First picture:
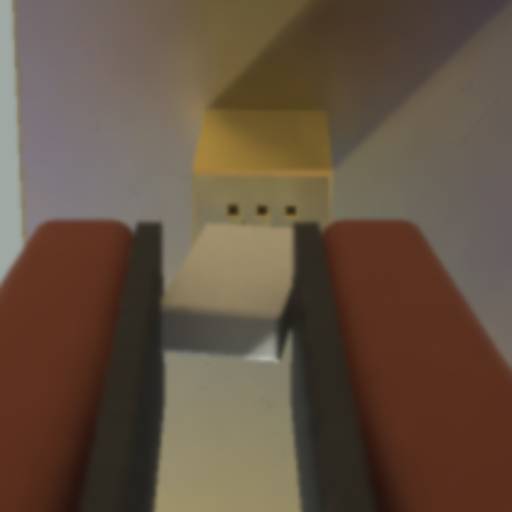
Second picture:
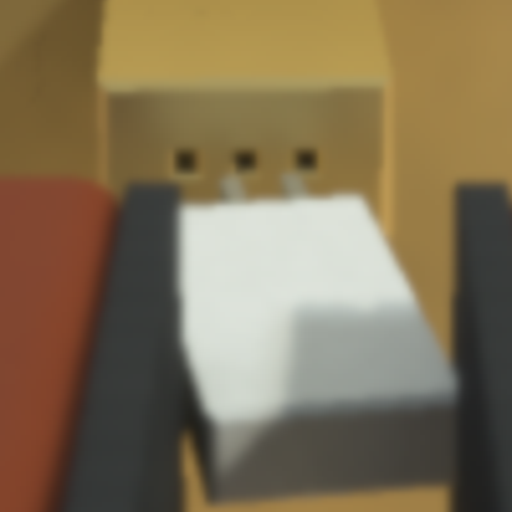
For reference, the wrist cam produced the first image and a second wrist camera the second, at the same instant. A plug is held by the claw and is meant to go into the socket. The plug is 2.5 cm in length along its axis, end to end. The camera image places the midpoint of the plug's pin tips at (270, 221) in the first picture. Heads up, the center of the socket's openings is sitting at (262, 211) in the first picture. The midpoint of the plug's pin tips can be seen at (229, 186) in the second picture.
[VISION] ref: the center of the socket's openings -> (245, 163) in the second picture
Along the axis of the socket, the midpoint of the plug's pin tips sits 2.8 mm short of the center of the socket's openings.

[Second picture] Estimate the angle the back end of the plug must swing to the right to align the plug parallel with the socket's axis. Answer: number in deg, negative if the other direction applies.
-8

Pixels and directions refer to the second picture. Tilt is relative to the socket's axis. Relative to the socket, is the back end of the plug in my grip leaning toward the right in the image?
Yes
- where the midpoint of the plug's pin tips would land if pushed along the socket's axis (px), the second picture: (228, 163)
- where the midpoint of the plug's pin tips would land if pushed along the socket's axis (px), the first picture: (270, 211)
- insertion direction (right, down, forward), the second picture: [-0.04, -0.27, 0.96]

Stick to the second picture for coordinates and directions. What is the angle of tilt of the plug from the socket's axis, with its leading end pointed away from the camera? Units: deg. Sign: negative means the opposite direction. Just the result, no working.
-1
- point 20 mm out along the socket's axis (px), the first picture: (257, 299)

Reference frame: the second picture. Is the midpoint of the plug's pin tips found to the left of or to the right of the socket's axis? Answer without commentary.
left

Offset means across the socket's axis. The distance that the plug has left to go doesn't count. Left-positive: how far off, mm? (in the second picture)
0.7 mm
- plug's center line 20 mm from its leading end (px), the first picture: (229, 309)
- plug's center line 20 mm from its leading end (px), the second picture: (313, 393)
